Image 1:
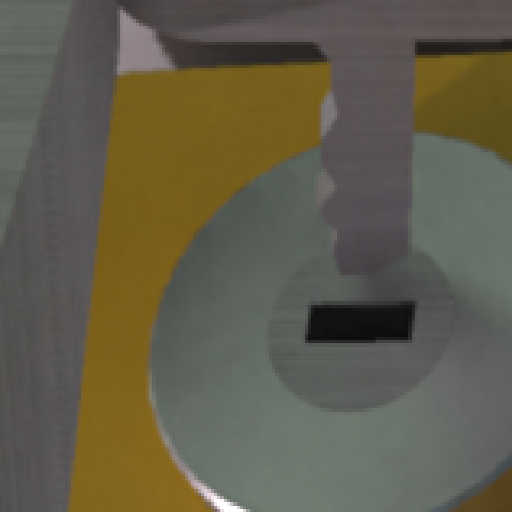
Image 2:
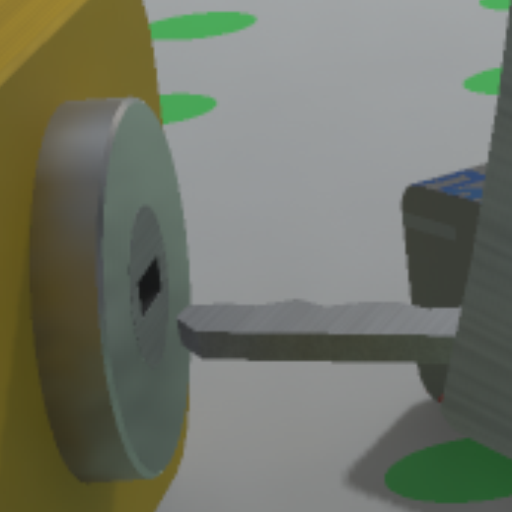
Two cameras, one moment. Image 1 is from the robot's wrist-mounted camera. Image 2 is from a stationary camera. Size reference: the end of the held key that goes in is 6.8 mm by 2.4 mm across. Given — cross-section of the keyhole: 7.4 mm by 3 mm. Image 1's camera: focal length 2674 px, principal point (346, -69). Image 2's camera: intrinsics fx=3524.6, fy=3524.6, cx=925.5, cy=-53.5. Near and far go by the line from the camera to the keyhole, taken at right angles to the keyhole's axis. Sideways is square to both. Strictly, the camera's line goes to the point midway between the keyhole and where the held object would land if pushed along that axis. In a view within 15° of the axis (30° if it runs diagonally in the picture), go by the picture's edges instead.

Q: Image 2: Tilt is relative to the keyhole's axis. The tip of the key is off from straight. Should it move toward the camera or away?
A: toward
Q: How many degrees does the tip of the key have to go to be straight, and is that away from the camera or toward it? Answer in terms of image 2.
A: 16.6°, toward the camera
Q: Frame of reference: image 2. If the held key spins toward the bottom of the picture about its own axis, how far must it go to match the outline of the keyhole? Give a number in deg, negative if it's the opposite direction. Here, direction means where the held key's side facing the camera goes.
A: -8.0
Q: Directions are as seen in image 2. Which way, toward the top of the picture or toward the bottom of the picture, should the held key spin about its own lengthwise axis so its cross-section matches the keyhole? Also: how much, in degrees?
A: Up, 8.0 degrees
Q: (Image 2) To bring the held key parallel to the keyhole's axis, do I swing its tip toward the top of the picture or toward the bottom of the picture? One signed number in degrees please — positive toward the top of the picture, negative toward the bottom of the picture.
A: -4.1
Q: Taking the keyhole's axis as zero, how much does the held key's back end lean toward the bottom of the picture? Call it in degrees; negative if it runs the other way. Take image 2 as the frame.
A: 4.1
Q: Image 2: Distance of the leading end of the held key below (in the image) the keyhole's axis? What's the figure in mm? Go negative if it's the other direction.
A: 3.3
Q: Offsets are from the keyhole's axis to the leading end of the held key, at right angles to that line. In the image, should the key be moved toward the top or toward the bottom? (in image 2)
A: Top
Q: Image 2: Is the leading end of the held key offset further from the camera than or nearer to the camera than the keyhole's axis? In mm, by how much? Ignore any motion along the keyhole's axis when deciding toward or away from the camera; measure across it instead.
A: Further, 1.0 mm
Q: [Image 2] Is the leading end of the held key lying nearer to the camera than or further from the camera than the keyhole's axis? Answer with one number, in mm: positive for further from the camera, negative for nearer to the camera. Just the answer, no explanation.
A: 1.0
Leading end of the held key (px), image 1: (356, 259)
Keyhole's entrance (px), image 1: (360, 323)
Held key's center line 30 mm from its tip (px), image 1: (354, 13)
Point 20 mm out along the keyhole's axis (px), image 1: (262, 166)
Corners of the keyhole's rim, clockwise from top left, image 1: (310, 303), (416, 301), (411, 342), (303, 344)
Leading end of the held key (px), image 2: (184, 325)
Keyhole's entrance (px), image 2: (149, 286)
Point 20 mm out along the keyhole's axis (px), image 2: (402, 269)
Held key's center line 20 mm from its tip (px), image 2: (415, 328)
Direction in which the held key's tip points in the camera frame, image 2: [-0.95, 0.02, 0.30]
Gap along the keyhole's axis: 2.4 mm
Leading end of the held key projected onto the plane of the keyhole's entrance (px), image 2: (154, 327)
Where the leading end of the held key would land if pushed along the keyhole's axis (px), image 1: (367, 277)
